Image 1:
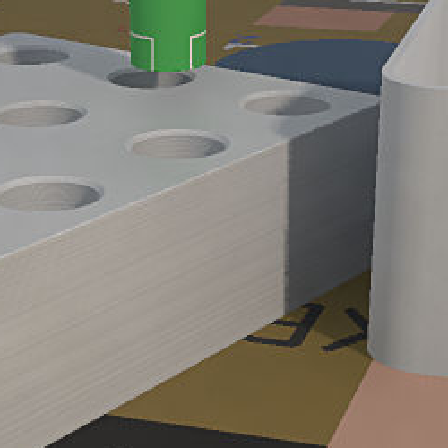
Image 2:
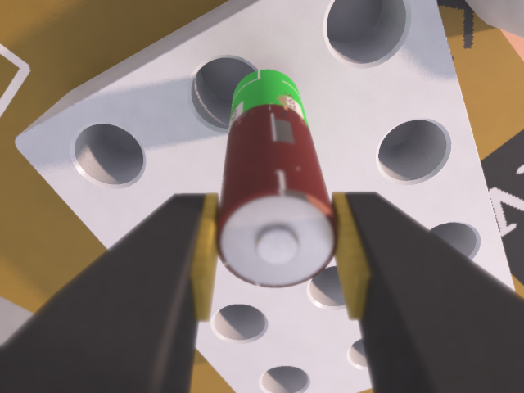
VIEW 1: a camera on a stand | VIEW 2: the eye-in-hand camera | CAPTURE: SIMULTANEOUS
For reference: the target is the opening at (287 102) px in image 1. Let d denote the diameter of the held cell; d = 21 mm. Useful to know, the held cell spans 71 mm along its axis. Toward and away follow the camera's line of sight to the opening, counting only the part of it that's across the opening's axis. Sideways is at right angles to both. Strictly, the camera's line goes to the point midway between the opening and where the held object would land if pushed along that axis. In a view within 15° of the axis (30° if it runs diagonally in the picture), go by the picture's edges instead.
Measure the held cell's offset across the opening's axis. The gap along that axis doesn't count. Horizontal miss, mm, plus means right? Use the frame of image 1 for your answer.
-32.6 mm

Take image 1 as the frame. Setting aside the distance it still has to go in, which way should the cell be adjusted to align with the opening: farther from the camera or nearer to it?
Nearer
